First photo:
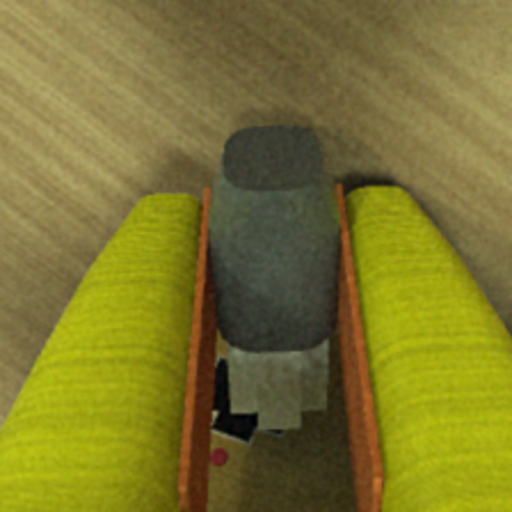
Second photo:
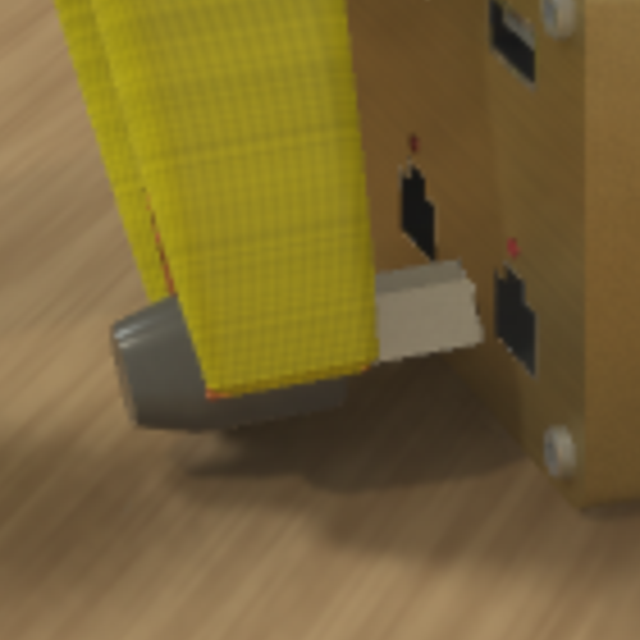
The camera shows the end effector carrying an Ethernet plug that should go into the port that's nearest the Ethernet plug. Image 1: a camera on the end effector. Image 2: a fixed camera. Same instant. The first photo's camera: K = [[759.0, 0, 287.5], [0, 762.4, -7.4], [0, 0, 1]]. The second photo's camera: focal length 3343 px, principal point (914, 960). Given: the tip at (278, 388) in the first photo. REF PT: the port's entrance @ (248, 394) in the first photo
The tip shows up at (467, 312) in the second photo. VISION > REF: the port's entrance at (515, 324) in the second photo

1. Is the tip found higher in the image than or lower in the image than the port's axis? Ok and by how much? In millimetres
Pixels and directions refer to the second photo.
Higher, 1.9 mm
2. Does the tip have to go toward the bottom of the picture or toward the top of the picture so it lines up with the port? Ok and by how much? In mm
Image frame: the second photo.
Down, 1.9 mm
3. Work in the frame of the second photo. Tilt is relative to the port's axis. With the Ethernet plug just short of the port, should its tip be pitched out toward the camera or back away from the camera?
Back away from the camera
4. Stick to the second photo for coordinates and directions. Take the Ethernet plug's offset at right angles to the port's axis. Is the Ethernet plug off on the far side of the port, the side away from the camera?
Yes
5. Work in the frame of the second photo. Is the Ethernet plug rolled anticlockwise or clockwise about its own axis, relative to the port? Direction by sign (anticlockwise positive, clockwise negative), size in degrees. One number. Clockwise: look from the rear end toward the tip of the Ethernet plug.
+25
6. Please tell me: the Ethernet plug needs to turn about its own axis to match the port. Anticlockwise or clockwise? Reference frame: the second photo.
Clockwise
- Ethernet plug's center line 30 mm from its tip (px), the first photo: (273, 203)
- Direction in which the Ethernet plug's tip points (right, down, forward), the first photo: [0.01, 0.89, 0.45]
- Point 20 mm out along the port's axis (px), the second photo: (330, 349)
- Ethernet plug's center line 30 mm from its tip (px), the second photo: (183, 364)
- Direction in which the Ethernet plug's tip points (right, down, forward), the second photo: [0.93, -0.23, 0.28]
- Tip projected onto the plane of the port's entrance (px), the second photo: (500, 308)
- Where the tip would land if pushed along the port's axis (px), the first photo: (282, 405)
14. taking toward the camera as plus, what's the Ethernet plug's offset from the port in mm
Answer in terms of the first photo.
+2.8 mm
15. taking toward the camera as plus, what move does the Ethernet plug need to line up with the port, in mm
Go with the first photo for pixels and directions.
-2.8 mm
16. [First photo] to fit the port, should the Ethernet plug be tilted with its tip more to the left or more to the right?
right
